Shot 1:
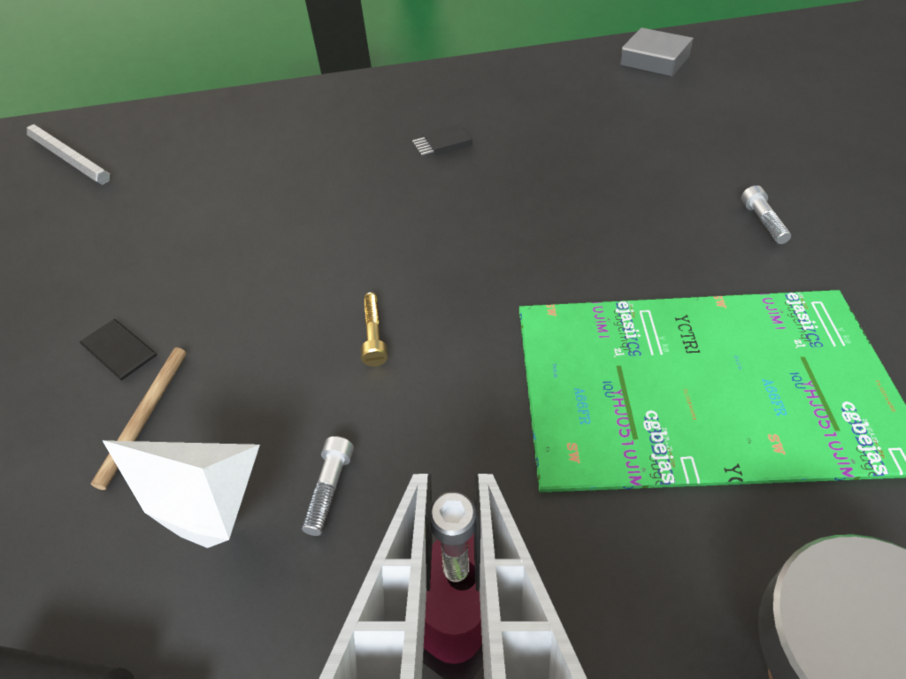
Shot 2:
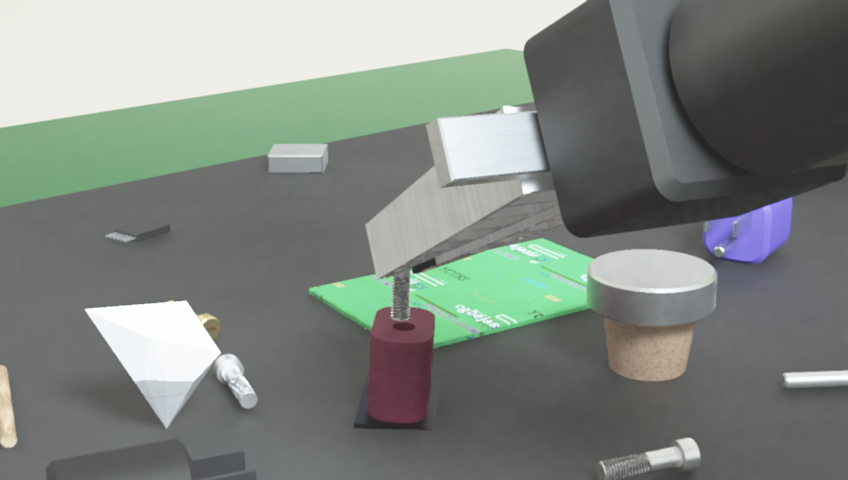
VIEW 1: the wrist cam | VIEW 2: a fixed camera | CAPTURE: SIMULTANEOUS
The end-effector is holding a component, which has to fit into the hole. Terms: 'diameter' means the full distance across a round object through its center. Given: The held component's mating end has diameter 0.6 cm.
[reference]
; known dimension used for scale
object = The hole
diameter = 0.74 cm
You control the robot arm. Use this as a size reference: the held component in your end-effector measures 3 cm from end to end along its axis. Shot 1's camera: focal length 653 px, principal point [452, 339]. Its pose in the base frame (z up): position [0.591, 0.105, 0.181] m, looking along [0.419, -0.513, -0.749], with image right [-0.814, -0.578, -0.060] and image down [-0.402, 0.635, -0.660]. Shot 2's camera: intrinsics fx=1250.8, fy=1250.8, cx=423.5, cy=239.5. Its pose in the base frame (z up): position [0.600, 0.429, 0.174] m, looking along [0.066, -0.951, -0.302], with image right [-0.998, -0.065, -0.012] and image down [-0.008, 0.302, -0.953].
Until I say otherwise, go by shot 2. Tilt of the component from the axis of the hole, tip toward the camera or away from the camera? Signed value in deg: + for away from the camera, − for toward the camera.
-1

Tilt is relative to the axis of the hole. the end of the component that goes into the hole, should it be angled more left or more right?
left

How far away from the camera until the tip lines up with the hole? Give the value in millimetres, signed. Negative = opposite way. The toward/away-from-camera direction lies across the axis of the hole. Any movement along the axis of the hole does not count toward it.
+0.6

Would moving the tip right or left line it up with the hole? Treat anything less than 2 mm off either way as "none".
none
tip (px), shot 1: [455, 569]
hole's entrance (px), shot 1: [461, 574]
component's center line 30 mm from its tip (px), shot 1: [452, 512]
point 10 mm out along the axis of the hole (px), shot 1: [462, 559]
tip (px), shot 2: [400, 318]
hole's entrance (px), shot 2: [404, 326]
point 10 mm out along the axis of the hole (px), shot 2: [405, 297]
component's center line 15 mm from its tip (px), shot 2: [401, 273]
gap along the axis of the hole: 3.0 mm
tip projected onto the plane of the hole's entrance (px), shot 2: [399, 327]
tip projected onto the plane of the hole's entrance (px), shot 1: [455, 574]

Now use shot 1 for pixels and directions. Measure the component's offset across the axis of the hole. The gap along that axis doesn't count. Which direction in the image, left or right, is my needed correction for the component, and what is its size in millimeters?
Right, 1.4 mm

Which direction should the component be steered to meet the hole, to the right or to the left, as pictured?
It should be steered to the right.
